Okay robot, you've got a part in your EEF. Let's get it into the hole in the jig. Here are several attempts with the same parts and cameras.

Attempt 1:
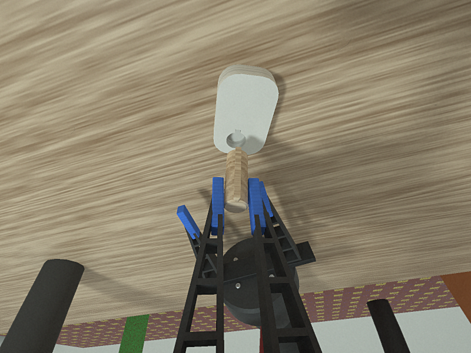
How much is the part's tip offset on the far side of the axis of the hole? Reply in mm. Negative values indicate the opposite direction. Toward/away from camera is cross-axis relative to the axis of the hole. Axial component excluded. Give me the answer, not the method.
0.0
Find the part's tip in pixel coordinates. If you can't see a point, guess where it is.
(237, 155)
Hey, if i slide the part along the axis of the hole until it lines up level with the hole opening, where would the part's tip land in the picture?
(236, 140)

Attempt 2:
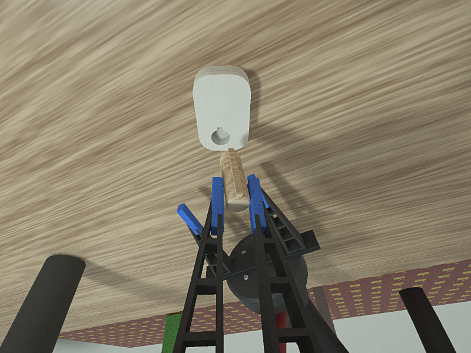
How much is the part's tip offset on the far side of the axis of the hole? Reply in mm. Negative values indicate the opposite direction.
-2.0
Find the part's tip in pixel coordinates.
(229, 157)
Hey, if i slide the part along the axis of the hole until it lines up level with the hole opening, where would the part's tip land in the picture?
(228, 135)

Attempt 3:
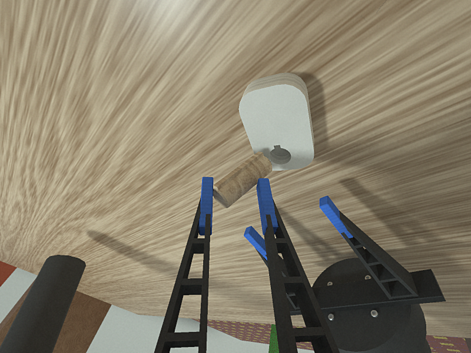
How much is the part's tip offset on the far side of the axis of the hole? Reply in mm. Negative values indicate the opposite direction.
+3.1
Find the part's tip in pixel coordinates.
(264, 163)
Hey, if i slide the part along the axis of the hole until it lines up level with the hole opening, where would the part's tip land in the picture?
(265, 157)

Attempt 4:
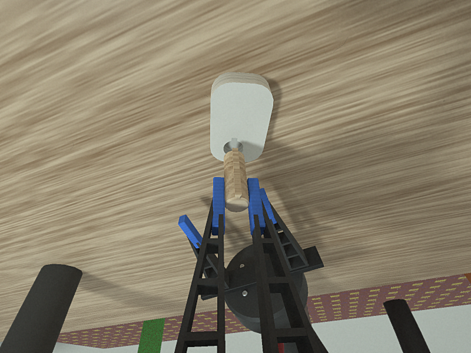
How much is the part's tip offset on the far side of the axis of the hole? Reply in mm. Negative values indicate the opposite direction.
0.0
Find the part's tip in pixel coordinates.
(234, 157)
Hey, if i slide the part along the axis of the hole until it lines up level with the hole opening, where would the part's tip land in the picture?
(233, 148)

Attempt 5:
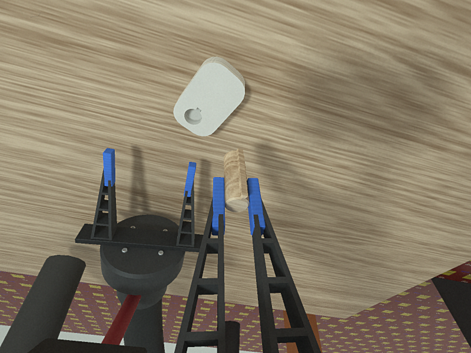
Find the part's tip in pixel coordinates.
(234, 157)
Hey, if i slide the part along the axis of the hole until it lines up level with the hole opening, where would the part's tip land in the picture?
(236, 123)
